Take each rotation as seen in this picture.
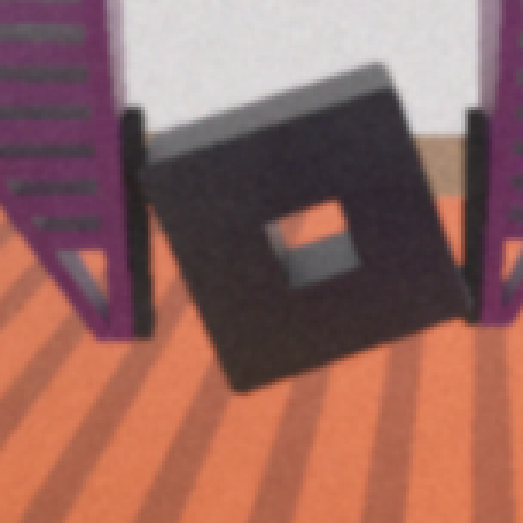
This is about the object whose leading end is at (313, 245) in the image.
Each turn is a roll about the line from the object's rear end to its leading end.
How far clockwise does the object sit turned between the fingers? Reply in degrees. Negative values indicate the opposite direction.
-18.9
